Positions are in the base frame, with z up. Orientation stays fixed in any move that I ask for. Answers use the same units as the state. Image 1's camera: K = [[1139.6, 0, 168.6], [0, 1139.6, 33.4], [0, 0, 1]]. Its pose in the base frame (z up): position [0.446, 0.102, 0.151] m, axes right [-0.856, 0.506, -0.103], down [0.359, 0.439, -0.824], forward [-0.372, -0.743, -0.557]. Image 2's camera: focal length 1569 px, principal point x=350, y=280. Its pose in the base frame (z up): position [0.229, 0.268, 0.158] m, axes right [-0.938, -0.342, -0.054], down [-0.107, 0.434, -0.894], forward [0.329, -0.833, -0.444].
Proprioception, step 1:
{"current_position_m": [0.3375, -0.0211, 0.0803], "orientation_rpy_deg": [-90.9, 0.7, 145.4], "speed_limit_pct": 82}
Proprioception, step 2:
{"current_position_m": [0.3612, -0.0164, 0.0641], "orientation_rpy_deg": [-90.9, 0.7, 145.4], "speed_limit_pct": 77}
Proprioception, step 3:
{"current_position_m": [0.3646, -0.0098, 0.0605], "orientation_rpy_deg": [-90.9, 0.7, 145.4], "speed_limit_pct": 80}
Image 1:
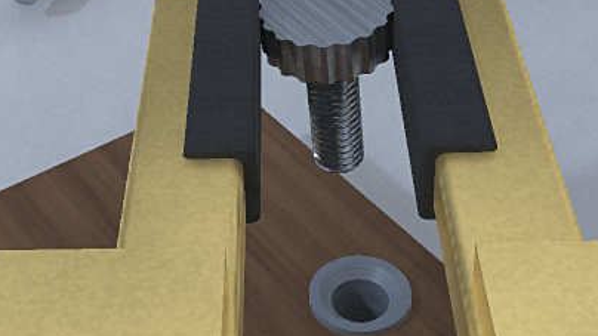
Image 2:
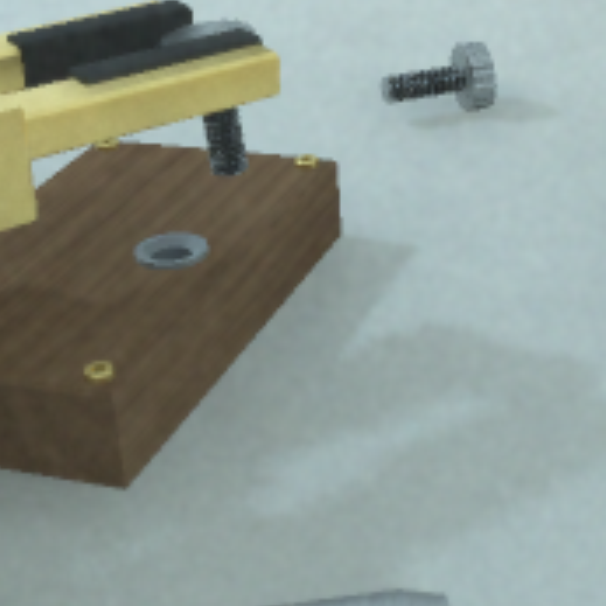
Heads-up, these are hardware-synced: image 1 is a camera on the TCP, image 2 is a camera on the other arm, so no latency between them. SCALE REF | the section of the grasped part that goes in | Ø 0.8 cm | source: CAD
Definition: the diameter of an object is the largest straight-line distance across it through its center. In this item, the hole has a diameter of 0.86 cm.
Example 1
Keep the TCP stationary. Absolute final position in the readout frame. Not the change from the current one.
[0.3646, -0.0098, 0.0605]
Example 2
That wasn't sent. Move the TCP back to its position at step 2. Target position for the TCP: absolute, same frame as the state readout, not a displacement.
[0.3612, -0.0164, 0.0641]
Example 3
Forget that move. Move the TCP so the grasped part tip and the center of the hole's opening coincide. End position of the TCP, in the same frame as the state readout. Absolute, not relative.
[0.3726, 0.0052, 0.0484]
